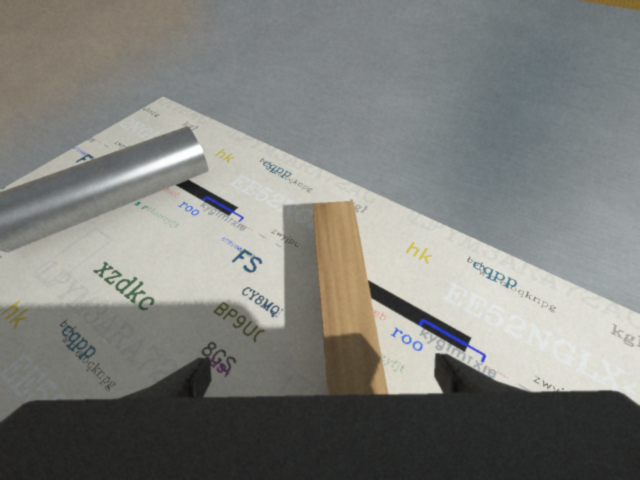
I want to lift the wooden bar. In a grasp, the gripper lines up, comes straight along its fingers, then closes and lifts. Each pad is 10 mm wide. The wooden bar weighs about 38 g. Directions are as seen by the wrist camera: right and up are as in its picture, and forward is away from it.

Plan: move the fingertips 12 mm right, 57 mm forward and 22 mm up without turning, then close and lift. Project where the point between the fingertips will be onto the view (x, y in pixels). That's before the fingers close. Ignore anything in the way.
(343, 288)

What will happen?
It's held firmly, and lifts cleanly.

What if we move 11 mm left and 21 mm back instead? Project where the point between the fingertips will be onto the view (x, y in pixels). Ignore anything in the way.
(290, 388)

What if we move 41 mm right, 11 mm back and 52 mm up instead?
(437, 230)
